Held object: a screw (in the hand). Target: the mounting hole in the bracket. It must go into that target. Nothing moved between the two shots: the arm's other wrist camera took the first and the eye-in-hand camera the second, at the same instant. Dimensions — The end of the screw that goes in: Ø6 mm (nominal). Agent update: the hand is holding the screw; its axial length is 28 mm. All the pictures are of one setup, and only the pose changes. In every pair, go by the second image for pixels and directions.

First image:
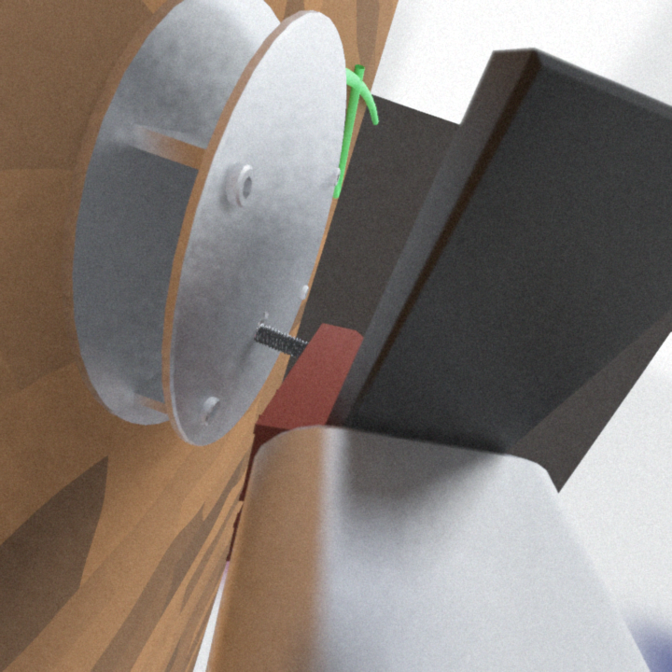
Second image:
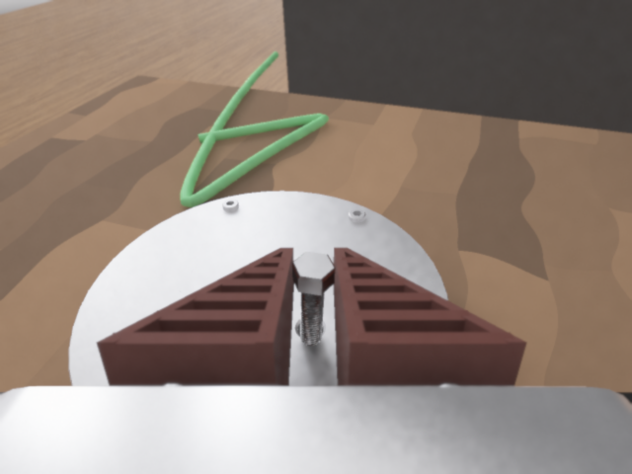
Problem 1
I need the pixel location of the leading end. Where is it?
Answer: (310, 337)

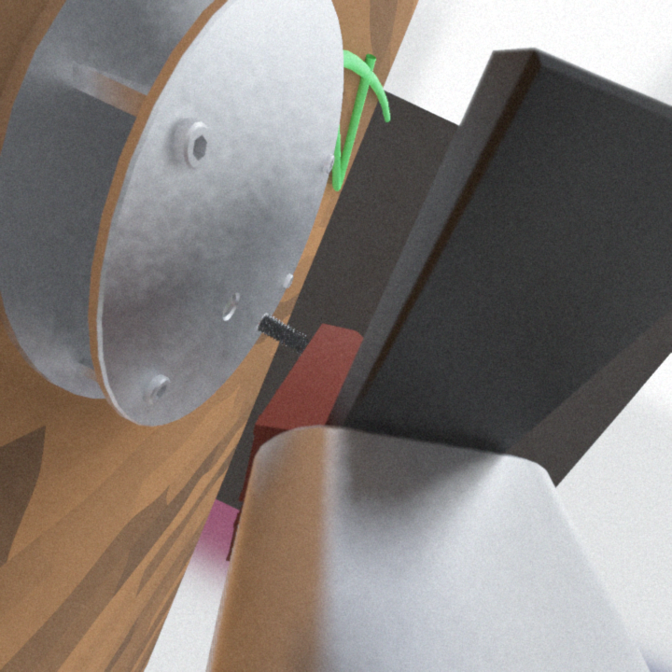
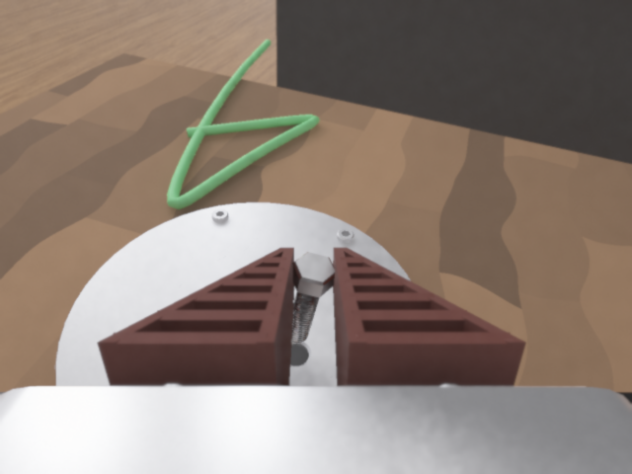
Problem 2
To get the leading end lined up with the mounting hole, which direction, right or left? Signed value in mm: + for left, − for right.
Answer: 0.0
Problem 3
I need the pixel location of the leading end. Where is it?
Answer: (297, 334)
